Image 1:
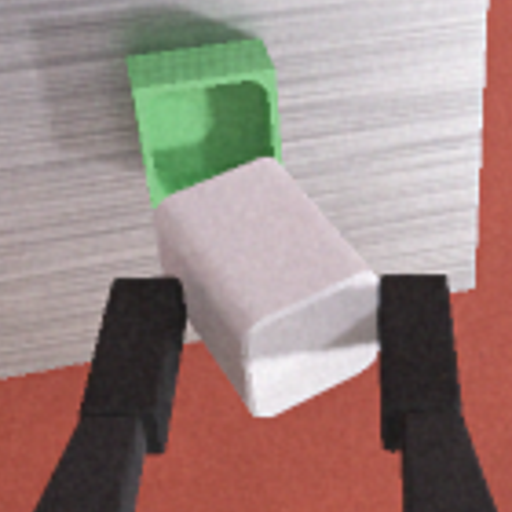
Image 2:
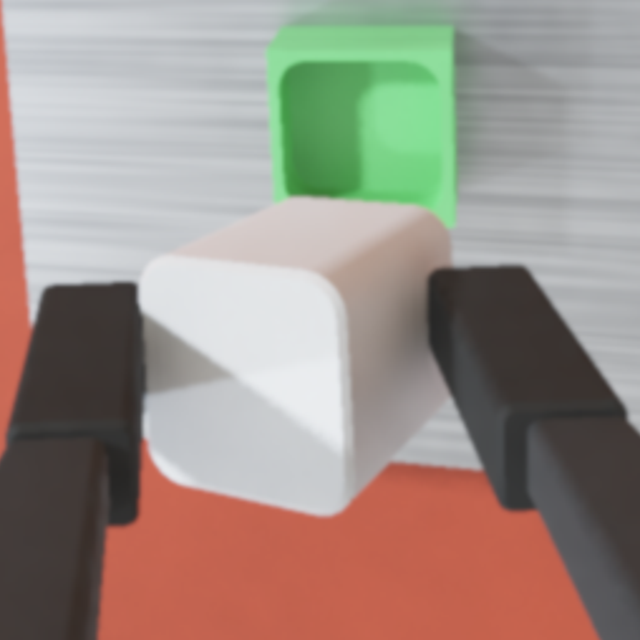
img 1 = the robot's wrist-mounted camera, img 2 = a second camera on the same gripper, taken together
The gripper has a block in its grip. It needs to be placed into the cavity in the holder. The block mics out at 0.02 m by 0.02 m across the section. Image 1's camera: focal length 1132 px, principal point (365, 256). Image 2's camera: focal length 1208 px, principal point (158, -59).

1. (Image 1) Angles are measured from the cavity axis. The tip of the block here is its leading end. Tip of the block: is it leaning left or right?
Left.
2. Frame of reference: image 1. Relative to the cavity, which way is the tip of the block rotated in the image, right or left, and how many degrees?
Left, 15 degrees
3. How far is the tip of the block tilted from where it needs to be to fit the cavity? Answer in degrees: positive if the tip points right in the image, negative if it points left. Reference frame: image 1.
-15°
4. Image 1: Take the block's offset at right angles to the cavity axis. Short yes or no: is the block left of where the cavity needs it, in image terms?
Yes
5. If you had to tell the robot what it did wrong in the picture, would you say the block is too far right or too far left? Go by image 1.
I'd say it's too far left.
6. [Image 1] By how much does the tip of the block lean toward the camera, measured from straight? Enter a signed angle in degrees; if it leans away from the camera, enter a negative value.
12°
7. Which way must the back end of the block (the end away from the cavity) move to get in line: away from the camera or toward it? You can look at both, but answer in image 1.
Toward it
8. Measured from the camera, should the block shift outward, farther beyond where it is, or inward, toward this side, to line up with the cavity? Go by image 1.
Outward
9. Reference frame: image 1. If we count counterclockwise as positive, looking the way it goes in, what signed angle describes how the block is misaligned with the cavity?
3°
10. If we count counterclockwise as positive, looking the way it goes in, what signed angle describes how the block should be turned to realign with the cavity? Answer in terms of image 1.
-3°
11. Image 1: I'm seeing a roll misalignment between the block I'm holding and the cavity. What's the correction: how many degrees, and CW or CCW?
3° CW
